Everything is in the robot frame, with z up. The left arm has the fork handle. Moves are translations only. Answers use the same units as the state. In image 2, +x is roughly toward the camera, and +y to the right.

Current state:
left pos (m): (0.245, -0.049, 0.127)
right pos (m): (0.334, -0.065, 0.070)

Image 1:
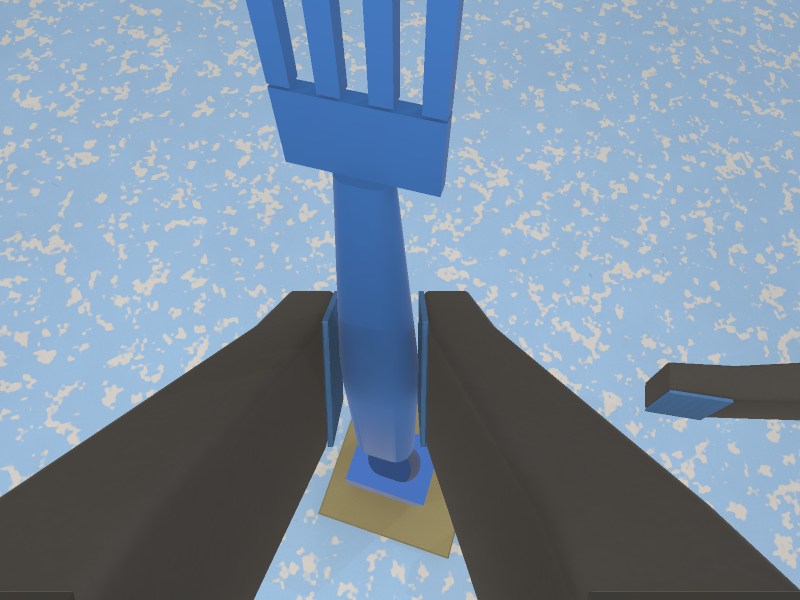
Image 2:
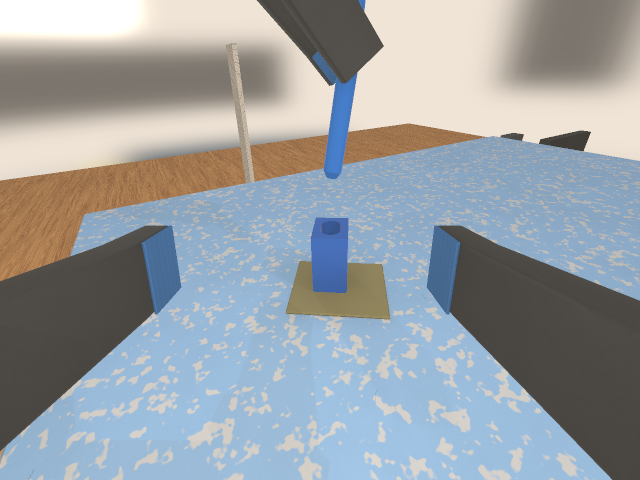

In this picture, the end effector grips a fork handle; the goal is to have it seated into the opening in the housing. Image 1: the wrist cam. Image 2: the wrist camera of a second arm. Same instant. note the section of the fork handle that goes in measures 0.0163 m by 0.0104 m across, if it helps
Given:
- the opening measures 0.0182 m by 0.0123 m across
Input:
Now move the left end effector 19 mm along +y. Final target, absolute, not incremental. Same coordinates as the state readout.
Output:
(0.245, -0.030, 0.127)
